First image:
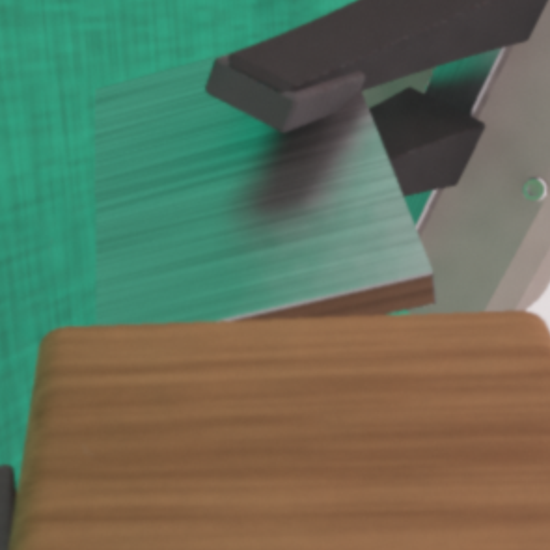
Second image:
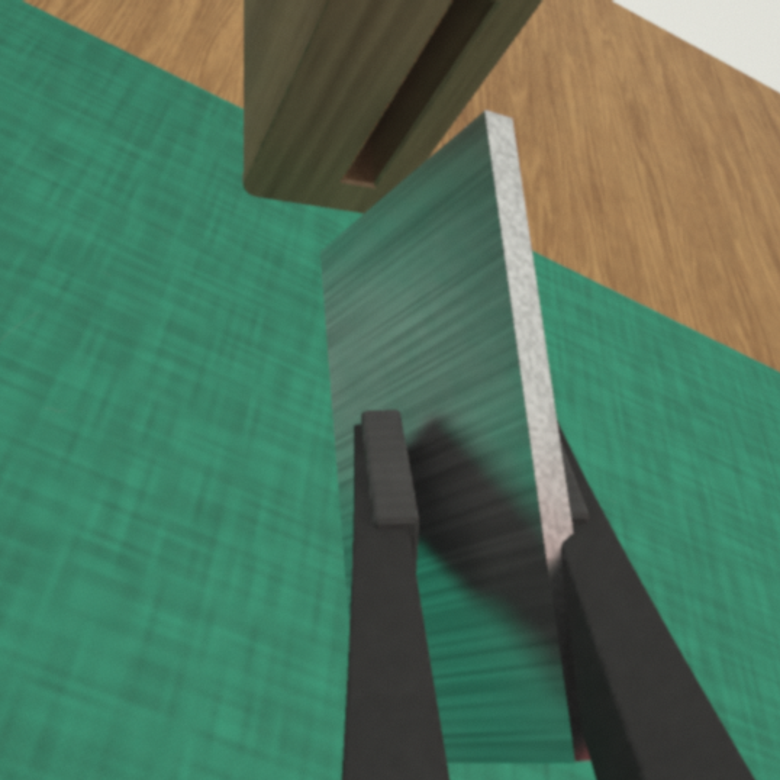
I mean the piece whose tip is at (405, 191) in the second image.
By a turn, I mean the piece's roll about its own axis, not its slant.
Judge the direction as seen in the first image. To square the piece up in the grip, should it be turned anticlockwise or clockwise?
clockwise

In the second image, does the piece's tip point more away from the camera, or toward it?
away
